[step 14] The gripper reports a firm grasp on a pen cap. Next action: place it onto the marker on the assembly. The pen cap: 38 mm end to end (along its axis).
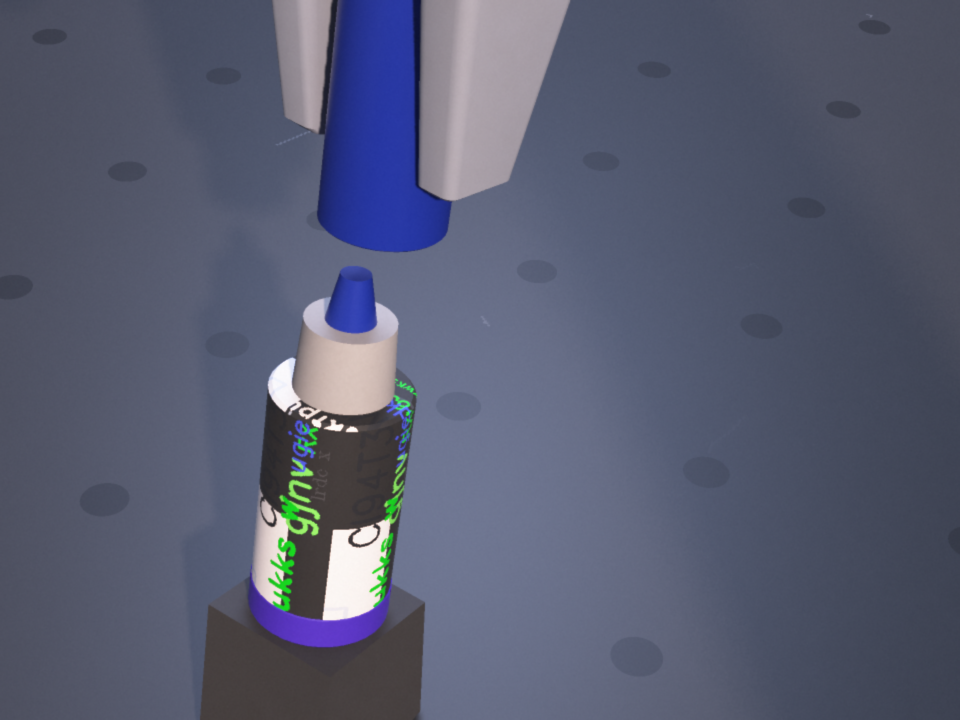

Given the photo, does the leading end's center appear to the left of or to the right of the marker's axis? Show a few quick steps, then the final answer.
Leading end at (382, 221), marker at (356, 273)
Gap along the axis ≈ 8.0 mm
Pushed straight on, it lands at (376, 269)
Its miss has a component of 19.9 px to the right
Scale that way ≈ 6.77 px/mm
Offset = 19.9 / 6.77 = 2.9 mm
=> right

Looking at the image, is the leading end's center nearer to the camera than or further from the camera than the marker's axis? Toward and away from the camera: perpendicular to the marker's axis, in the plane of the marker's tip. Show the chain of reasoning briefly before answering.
Leading end at (382, 221), marker at (356, 273)
Gap along the axis ≈ 8.0 mm
Pushed straight on, it lands at (376, 269)
Its miss has a component of 6.1 px further from the camera
Scale that way ≈ 3.2 px/mm
Offset = 6.1 / 3.2 = 1.9 mm
=> further

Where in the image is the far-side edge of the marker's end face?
(357, 266)

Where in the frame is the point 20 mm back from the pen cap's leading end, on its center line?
(397, 95)

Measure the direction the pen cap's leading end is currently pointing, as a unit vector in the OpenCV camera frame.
[-0.14, 0.85, 0.51]

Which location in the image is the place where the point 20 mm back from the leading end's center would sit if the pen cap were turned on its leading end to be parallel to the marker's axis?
(398, 95)

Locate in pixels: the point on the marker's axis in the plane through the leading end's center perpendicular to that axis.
(361, 225)

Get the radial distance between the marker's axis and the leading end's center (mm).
3.5
